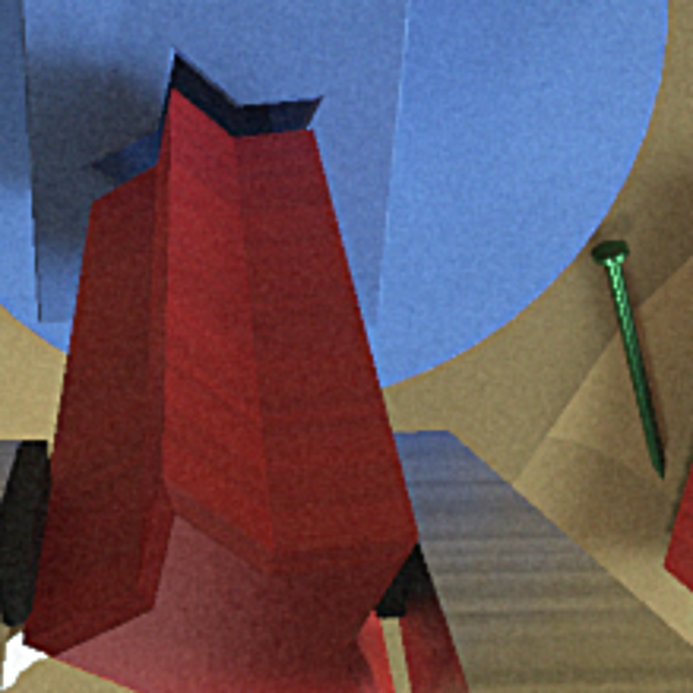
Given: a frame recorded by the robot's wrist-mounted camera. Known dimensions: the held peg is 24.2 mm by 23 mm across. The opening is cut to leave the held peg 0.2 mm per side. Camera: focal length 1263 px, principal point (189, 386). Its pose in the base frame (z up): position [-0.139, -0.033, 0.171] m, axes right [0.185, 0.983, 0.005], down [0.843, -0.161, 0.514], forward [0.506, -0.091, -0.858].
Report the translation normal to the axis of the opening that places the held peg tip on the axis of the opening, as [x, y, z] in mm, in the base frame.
[-1.4, 0.2, 0.0]
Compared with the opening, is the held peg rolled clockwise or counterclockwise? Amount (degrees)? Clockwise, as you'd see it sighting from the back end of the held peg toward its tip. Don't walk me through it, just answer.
Counterclockwise, 2 degrees
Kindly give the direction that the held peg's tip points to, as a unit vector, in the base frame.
[0.00, 0.00, -1.00]
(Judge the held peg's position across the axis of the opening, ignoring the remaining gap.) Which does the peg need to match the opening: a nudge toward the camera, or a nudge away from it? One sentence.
It needs a nudge toward the camera.
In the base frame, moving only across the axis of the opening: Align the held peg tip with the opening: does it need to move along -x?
Yes
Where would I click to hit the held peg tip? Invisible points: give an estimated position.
(212, 195)
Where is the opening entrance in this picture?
(212, 169)
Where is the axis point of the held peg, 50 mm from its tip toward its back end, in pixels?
(226, 465)
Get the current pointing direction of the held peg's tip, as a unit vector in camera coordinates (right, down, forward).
[0.00, -0.51, 0.86]
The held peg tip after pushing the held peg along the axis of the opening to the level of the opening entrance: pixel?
(212, 181)
